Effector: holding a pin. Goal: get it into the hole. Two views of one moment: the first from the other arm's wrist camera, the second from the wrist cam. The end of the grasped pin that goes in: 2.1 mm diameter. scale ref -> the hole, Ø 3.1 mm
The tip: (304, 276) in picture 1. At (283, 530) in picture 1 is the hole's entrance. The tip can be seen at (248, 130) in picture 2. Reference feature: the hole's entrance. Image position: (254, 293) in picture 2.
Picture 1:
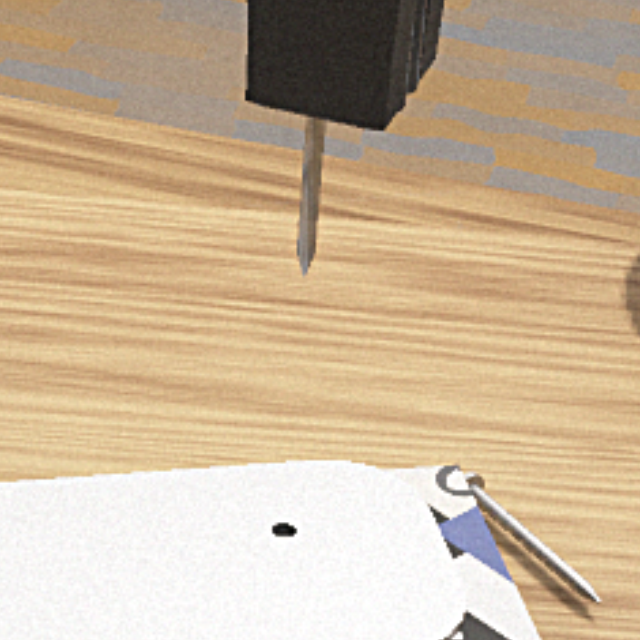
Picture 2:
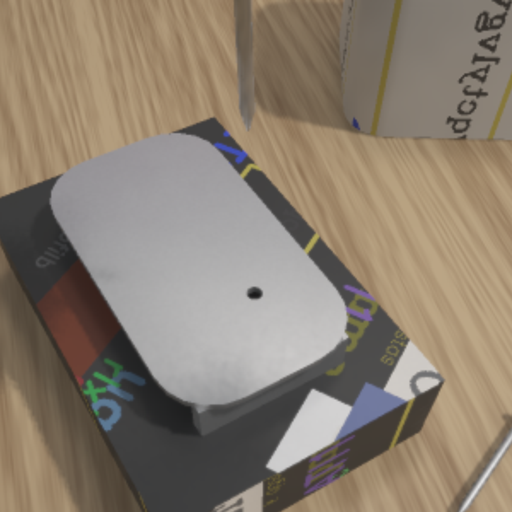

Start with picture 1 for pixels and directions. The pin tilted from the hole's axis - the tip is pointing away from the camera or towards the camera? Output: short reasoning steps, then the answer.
If it were straight, the pin would be seen about 59° from end-on
It's seen about 57° from end-on
Its upper end leans 59 - 57 = 2° towards the camera, so its tip points away from the camera
=> Away
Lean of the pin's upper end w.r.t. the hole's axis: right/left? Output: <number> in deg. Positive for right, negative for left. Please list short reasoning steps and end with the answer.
Tip at (304, 276)
10 mm back along its center line: (310, 198)
If it were straight, that would be at (311, 197)
The difference has a component of 0.9 px left
At about 9.25 px/mm, that's 0.9 / 9.25 = 0.1 mm
Its upper end leans asin(0.1 / 10) = 1° that way, so its tip points right
=> -1
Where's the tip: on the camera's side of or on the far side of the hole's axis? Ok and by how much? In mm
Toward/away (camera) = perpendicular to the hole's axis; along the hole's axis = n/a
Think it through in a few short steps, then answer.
Picture 1: tip at (304, 276), hole at (283, 530)
Picture 2: tip at (248, 130), hole at (254, 293)
Let g be the gap along the axis, d the offset away from picture 1's camera, and s the offset to the right in picture 1
s ≈ -0.2 mm
In picture 1 it looks 27.9 mm out along the axis: 0.81 g + 0.59 d = 27.9
In picture 2 it looks -1.2 mm across the axis (right is positive): 0.96 d + 0.28 s = -1.2
Solving: g = 35.3 mm, d = -1.2 mm
=> Camera's side, 1.2 mm
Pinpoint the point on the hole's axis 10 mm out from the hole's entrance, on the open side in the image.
(289, 459)
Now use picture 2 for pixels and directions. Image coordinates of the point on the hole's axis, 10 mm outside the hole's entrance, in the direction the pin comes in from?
(255, 256)
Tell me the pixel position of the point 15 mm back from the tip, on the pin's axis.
(243, 23)
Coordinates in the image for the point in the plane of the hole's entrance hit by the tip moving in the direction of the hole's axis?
(248, 293)
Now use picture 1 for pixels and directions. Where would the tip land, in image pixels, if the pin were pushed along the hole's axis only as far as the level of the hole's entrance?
(281, 536)
